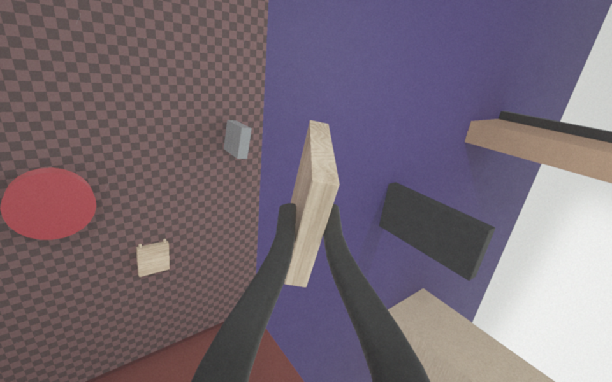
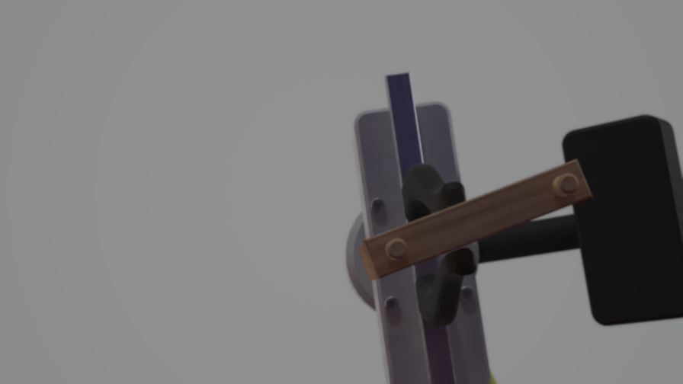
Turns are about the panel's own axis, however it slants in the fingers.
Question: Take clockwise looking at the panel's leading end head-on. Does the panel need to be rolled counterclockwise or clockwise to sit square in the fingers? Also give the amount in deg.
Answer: clockwise, 13°

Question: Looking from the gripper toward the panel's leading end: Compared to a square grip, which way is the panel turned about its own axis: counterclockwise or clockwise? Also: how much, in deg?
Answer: clockwise, 13°

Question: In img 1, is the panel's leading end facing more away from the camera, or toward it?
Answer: away
